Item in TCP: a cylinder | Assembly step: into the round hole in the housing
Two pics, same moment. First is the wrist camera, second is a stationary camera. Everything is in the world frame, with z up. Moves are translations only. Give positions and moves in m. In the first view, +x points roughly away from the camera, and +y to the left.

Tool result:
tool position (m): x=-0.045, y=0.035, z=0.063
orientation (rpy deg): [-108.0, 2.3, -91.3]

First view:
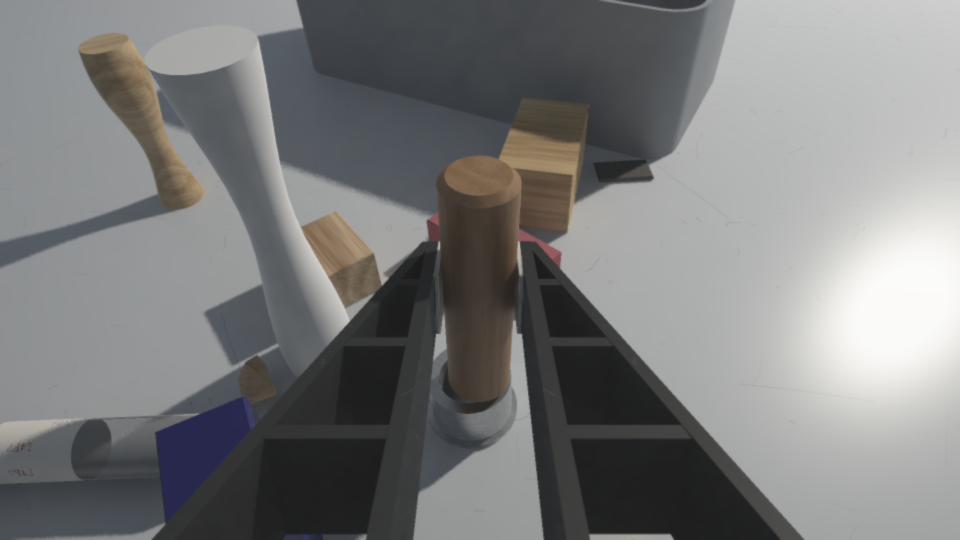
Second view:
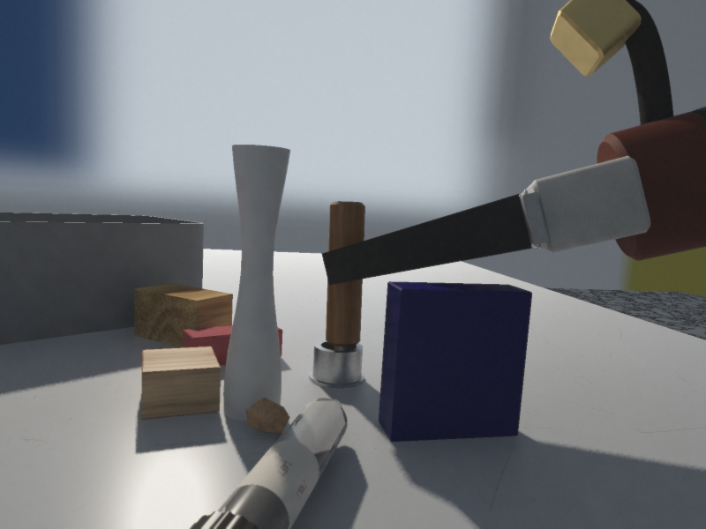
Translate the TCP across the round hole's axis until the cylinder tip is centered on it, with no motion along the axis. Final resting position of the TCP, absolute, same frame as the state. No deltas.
x=-0.043, y=0.038, z=0.063
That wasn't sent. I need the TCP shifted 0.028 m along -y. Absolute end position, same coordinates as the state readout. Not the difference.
x=-0.045, y=0.007, z=0.063
